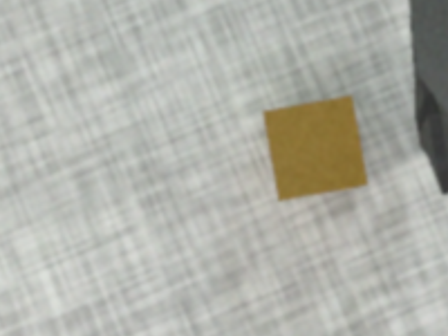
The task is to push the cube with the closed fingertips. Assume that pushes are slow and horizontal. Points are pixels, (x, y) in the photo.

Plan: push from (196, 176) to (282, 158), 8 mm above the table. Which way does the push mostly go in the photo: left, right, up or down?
right

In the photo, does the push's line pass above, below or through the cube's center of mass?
Through it

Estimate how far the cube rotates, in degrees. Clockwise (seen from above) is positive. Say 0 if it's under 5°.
0
